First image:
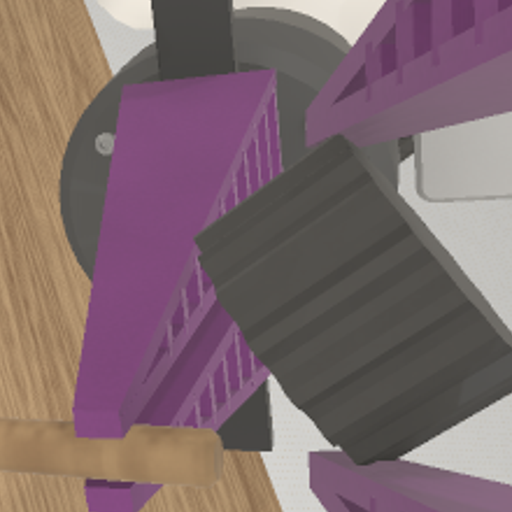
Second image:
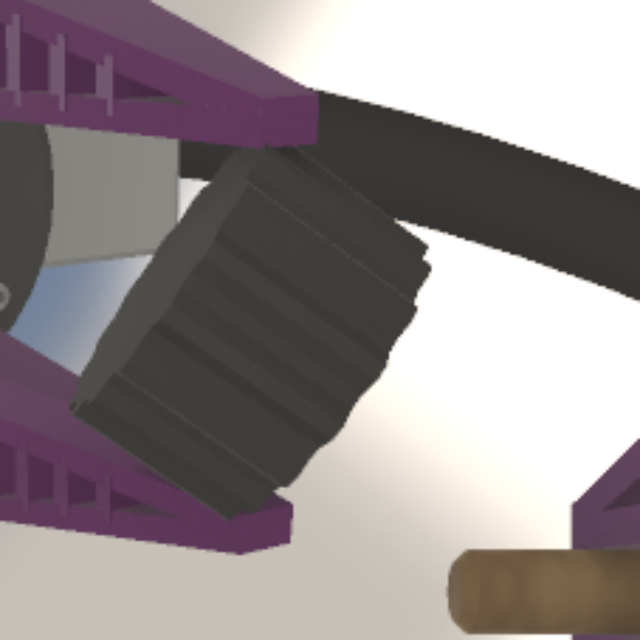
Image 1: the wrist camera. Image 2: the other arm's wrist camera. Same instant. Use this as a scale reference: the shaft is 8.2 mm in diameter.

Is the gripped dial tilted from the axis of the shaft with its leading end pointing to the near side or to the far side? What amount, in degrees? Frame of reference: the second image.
Far side, 11°

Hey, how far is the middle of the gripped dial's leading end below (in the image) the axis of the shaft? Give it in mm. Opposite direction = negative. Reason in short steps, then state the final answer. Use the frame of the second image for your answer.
Leading end at (317, 382), shaft at (455, 591)
Gap along the axis ≈ 11.7 mm
Pushed straight on, it lands at (431, 381)
Its miss has a component of 210.4 px toward the top of the picture
Scale that way ≈ 9.99 px/mm
Offset = 210.4 / 9.99 = 21.1 mm
=> -21.1

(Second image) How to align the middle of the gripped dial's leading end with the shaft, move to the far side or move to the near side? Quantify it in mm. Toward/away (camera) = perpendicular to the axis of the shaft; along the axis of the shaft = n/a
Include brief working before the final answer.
The second image: leading end at (317, 382), shaft at (455, 591)
The first image: leading end at (285, 346), shaft at (218, 458)
Let g be the gap along the axis, d the offset away from the second image's camera, and s the offset downward in the second image
s ≈ -21.1 mm
In the second image it looks 13.7 mm out along the axis: 0.97 g + 0.25 d + 0.02 s = 13.7
In the first image it looks -13.8 mm across the axis (down is positive): 0.46 d + 0.89 s = -13.8
Solving: g = 11.8 mm, d = 10.8 mm
=> Near side, 10.8 mm

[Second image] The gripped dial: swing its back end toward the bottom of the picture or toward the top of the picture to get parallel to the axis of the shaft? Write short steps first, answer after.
Leading end at (317, 382)
10 mm back along its center line: (241, 327)
If it were straight, that would be at (221, 383)
The difference has a component of 53.4 px toward the top of the picture
At about 9.73 px/mm, that's 53.4 / 9.73 = 5.5 mm
Its back end leans asin(5.5 / 10) = 33° that way, so its leading end points toward the bottom of the picture
=> Down

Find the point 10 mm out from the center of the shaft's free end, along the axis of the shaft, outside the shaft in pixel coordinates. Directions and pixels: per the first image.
(295, 463)

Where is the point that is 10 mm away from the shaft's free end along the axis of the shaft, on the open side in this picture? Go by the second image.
(351, 591)

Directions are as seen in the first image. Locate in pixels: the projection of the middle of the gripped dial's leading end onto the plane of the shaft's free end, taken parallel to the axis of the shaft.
(186, 345)
